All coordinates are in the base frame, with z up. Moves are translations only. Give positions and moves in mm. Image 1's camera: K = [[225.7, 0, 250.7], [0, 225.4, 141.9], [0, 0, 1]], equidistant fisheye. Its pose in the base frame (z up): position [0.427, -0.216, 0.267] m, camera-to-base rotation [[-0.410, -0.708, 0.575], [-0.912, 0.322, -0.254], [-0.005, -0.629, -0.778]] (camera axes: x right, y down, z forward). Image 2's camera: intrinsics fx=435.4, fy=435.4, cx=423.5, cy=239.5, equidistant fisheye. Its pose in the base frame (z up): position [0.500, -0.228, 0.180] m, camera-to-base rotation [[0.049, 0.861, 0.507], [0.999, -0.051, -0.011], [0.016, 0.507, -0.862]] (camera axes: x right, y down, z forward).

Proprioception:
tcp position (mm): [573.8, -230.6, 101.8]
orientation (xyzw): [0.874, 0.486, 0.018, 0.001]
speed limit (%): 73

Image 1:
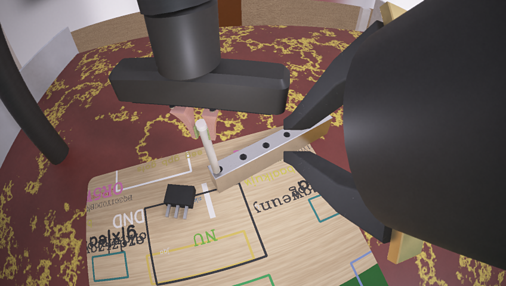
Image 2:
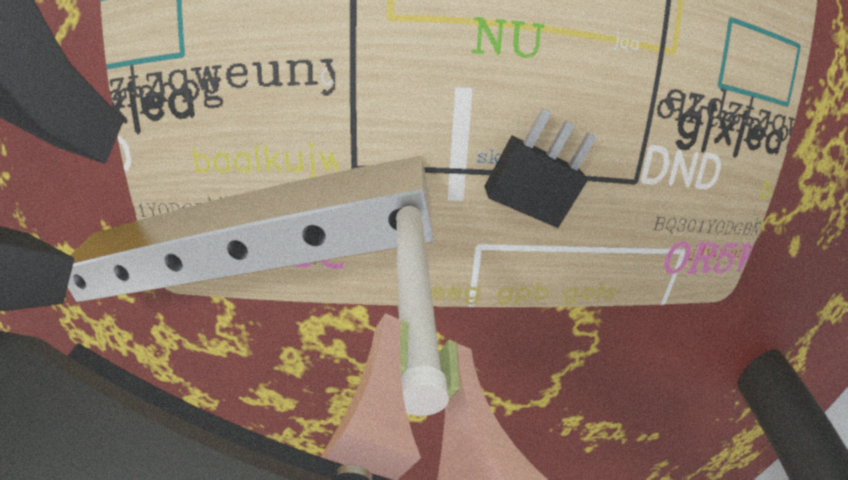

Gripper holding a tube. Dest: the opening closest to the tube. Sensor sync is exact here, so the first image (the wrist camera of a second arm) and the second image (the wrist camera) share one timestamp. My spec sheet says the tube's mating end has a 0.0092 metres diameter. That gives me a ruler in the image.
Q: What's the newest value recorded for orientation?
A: [0.874, 0.486, 0.018, 0.001]
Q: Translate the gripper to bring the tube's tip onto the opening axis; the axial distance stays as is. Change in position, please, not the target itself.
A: [2.0, -3.2, 0.0]
